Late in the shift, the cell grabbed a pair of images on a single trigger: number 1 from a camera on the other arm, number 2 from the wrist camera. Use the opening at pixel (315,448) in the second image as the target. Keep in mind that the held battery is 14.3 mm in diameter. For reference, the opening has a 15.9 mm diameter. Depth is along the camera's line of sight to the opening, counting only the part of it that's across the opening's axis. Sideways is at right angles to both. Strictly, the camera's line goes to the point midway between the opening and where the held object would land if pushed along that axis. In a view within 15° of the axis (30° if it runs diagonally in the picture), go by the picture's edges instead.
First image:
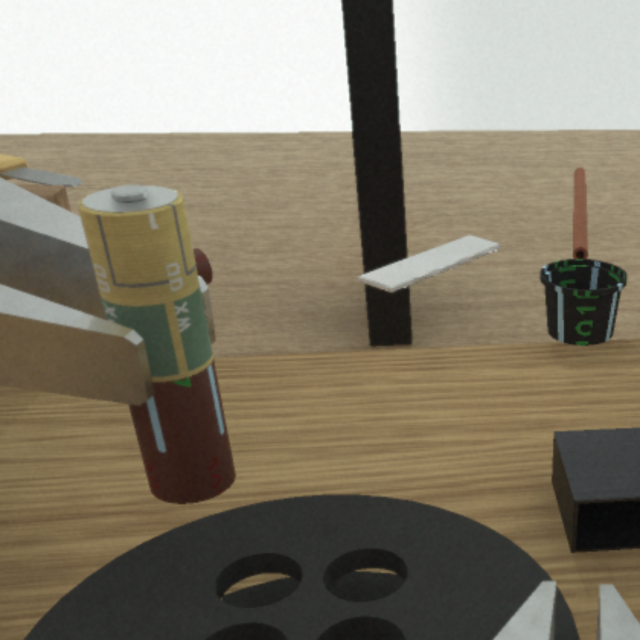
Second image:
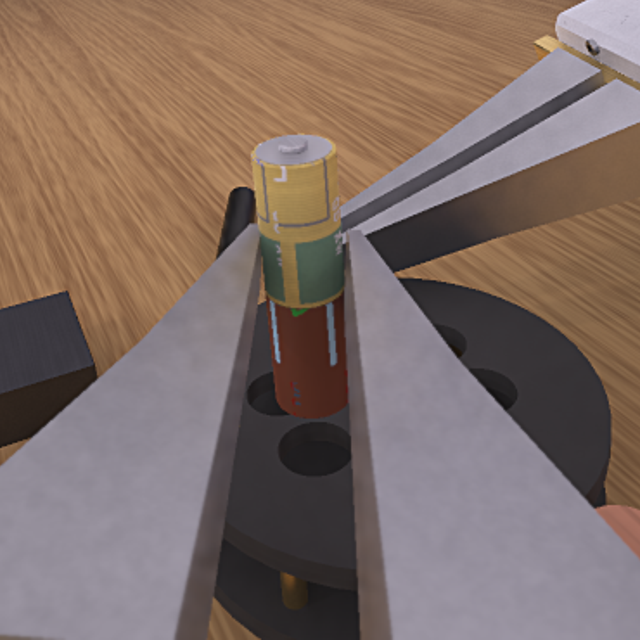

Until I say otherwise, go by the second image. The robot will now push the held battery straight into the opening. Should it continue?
Not yet. Move the held battery 0.9 cm away from the camera. Then push it straight in.
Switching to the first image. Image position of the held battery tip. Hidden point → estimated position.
(193, 482)
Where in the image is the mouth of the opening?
(259, 579)
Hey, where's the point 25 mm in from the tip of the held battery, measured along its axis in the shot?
(165, 353)
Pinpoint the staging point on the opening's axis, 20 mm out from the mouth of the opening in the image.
(242, 491)
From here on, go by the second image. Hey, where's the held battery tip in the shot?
(314, 394)
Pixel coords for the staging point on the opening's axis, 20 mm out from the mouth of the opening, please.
(309, 367)
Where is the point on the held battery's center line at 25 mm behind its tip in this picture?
(304, 278)
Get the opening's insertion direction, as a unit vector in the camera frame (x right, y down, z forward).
[0.08, 0.93, 0.35]
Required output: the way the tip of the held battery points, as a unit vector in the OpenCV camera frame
[0.08, 0.93, 0.35]
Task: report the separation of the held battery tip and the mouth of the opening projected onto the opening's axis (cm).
2.1
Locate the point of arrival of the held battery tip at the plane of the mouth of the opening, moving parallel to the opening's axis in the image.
(321, 480)
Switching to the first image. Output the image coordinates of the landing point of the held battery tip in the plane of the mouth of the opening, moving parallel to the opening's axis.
(214, 572)
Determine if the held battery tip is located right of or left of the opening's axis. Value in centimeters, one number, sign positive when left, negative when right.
+0.8
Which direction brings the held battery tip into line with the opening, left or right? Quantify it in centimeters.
0.8 cm right
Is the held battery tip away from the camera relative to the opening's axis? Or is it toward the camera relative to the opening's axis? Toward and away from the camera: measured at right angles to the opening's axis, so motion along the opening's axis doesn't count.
away
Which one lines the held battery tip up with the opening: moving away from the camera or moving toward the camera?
toward
